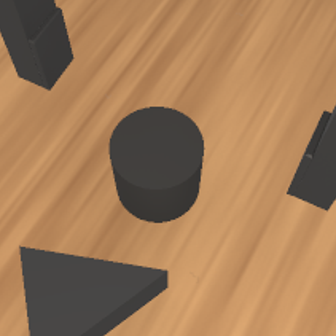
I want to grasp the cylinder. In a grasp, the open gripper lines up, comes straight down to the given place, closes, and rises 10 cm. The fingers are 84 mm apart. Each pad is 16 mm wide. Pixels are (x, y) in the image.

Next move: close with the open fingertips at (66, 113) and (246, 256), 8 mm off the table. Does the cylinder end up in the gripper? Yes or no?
Yes
